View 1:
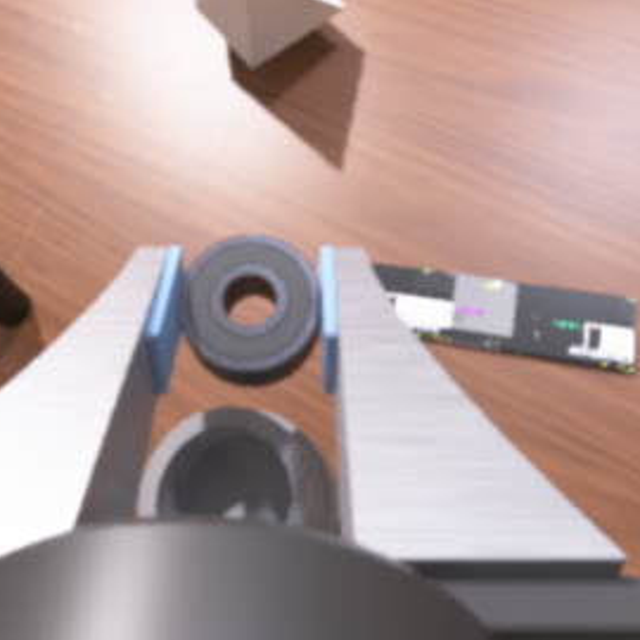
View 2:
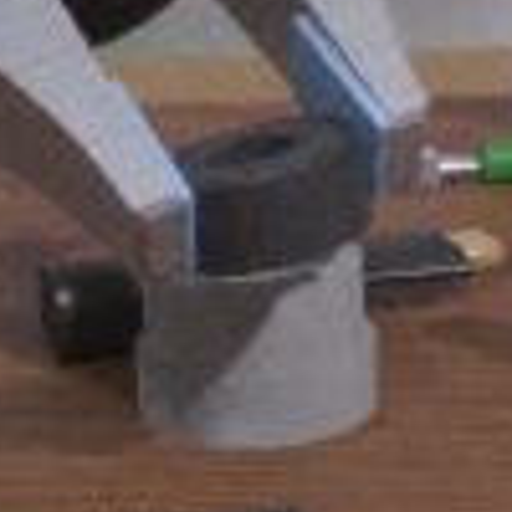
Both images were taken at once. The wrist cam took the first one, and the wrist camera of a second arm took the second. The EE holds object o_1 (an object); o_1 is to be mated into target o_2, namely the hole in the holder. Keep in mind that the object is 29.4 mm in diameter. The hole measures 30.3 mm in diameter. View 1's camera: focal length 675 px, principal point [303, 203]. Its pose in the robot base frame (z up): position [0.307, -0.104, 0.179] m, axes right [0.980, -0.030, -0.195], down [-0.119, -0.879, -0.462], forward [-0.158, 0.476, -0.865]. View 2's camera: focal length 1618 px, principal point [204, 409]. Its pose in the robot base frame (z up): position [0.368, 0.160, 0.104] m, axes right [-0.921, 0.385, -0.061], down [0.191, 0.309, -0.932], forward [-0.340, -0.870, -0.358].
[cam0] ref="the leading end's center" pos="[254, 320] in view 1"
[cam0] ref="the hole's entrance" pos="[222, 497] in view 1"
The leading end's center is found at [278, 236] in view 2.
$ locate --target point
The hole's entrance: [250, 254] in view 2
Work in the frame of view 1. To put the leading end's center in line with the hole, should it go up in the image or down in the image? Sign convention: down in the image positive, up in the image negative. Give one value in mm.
34.8
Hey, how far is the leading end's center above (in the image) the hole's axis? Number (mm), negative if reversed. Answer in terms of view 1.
34.8
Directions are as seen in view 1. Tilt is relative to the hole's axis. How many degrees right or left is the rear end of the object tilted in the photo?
11° right.
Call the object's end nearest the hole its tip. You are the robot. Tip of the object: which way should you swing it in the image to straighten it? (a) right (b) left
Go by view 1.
a
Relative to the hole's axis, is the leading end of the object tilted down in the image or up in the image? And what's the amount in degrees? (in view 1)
0°
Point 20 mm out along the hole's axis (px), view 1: [190, 488]
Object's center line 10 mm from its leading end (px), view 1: [250, 305]
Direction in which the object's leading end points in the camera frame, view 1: [0.00, 0.46, 0.89]
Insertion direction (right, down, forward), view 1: [0.20, 0.46, 0.87]
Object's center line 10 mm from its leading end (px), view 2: [263, 174]
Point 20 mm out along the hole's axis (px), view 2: [244, 141]
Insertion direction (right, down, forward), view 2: [0.06, 0.93, 0.36]
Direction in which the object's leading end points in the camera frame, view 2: [0.24, 0.88, 0.41]
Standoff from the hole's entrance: 12.6 mm
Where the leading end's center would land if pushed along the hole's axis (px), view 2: [281, 316]
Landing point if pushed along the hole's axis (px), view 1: [267, 337]
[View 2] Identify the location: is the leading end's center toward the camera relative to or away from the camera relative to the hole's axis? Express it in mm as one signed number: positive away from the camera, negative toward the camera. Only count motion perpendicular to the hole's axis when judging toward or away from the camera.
-35.7
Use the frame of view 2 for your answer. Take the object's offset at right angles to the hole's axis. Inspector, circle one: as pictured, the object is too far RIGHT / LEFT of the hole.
Right
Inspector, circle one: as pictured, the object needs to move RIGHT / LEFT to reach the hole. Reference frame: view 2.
Left
